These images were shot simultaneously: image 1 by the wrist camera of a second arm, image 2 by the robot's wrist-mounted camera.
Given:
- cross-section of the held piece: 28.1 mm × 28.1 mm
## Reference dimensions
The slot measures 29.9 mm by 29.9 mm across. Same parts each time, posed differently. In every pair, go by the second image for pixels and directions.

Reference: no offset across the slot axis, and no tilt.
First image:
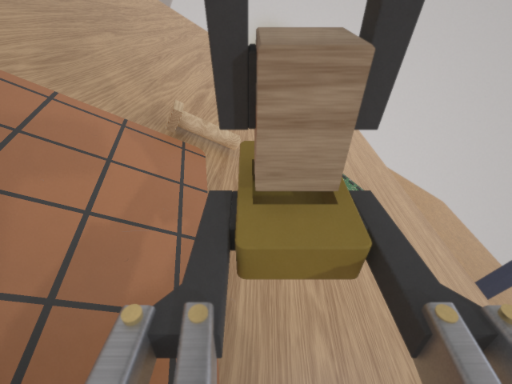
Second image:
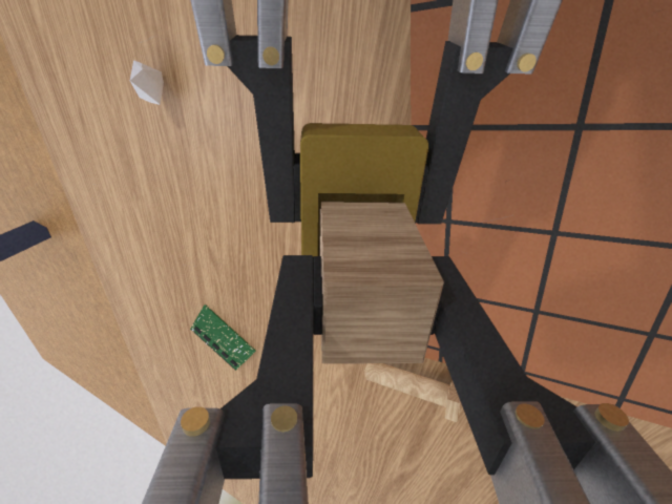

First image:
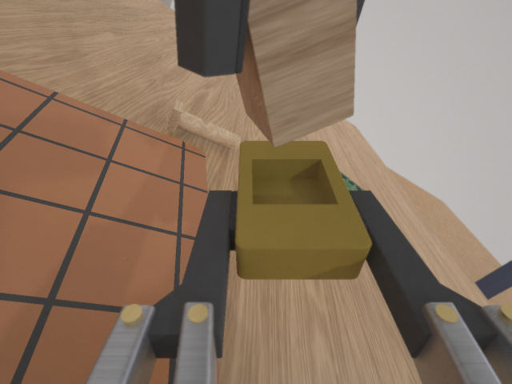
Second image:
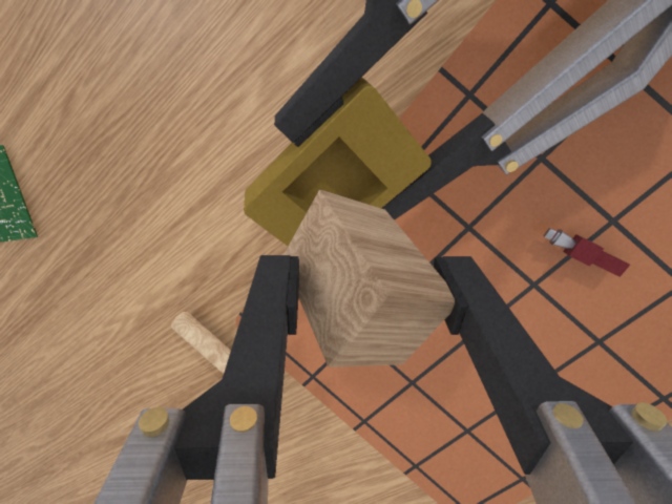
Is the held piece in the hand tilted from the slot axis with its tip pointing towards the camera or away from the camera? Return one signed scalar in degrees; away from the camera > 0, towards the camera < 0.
-10
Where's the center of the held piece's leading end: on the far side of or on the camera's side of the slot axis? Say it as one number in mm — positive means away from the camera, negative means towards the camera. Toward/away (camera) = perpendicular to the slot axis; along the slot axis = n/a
2.6
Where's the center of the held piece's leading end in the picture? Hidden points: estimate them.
(333, 232)

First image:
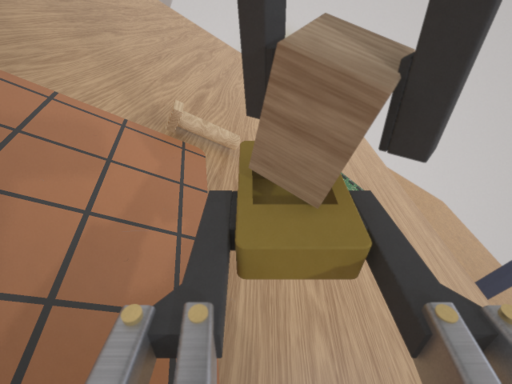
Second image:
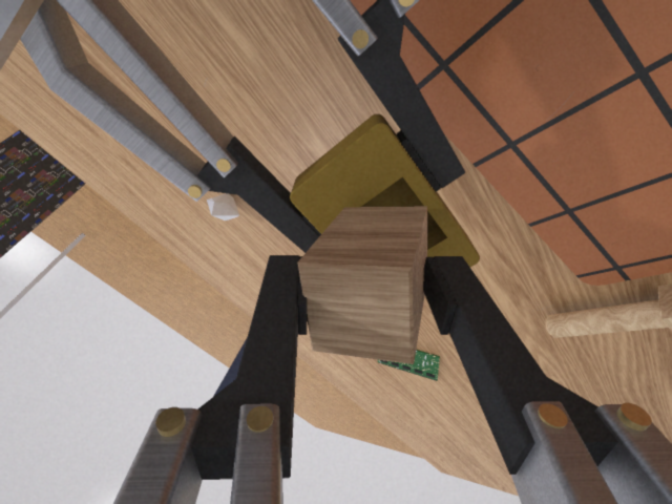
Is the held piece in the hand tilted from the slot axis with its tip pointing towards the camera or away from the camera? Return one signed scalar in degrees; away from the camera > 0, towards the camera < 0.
9
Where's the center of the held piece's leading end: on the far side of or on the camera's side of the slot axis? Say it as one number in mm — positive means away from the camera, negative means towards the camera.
1.2
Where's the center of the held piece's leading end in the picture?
(386, 243)

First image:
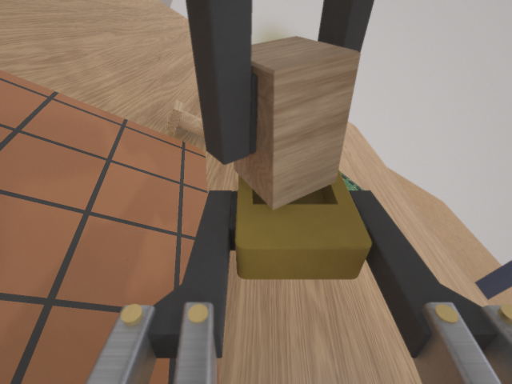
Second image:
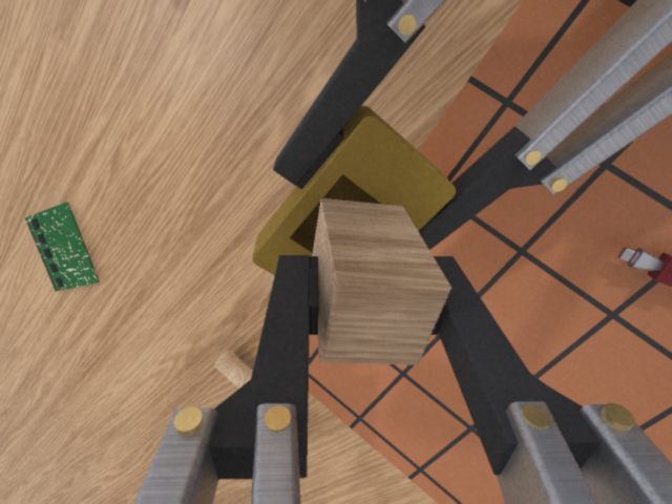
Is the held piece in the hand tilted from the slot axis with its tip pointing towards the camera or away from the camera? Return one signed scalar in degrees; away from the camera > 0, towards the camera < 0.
-2
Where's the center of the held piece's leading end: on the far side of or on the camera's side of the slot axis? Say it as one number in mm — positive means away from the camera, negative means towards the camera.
2.4
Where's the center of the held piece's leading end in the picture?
(354, 237)

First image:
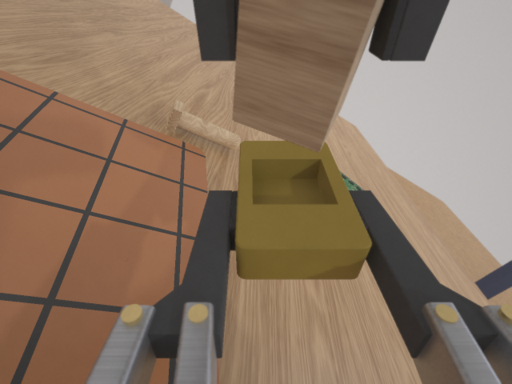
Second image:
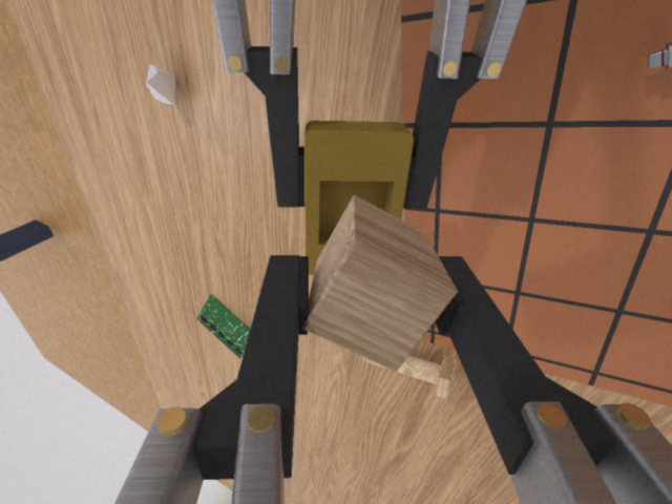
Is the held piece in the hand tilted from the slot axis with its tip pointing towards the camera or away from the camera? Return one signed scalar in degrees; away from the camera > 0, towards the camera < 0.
11
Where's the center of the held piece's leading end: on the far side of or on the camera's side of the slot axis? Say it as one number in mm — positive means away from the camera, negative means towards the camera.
0.0
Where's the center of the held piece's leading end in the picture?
(369, 246)
